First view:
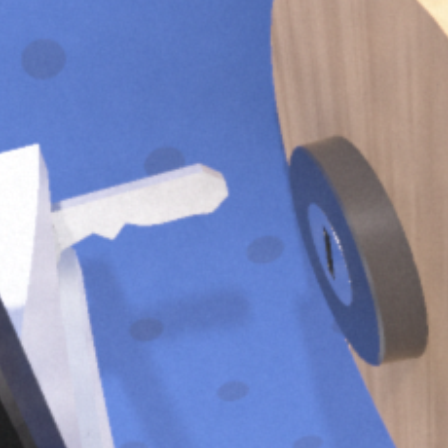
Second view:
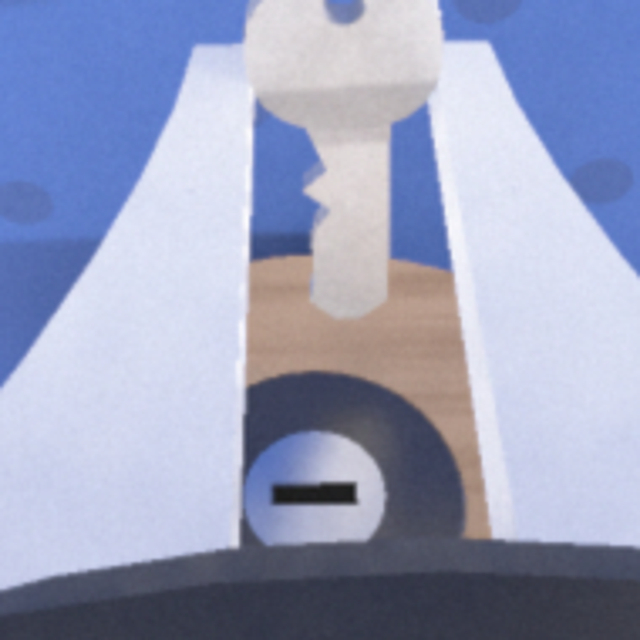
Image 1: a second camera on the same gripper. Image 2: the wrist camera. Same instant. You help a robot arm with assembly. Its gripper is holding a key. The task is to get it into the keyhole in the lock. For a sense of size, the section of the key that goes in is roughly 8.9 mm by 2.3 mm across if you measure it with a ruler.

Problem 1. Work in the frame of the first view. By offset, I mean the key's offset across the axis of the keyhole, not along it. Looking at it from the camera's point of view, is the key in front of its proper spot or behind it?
behind
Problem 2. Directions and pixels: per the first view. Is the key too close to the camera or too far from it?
Too far
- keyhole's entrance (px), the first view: (329, 253)
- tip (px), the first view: (224, 184)
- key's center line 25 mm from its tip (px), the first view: (74, 224)
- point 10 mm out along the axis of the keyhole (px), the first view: (258, 271)
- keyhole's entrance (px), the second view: (314, 494)
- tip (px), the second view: (346, 310)
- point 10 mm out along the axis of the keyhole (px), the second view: (310, 436)
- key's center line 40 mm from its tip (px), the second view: (342, 22)
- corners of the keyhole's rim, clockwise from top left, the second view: (271, 483), (357, 482), (358, 505), (270, 505)
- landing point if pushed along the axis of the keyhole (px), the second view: (348, 366)
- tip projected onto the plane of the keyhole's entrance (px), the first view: (286, 167)
